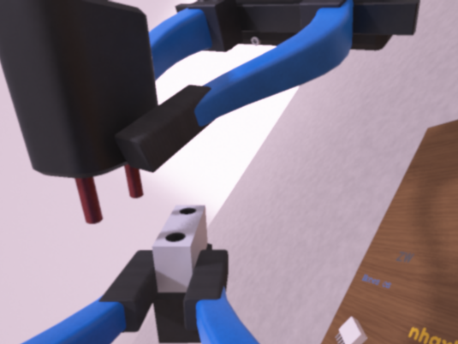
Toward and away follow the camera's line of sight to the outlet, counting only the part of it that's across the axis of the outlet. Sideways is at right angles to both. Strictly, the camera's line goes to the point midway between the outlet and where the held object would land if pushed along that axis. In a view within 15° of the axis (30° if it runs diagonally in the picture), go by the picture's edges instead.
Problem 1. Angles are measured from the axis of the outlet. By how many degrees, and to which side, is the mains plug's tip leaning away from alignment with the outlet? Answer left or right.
2 degrees, right
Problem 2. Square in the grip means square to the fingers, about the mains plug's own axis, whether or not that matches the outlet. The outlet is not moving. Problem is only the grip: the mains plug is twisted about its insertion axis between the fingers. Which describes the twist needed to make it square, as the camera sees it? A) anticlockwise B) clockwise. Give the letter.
B
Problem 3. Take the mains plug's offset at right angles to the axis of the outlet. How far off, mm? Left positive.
18.6 mm
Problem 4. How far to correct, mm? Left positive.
-18.6 mm
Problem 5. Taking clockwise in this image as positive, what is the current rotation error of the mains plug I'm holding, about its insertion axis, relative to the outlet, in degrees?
+17°
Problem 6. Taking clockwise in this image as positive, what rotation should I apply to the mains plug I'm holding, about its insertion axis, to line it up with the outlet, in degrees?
-17°
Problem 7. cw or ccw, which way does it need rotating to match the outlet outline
ccw
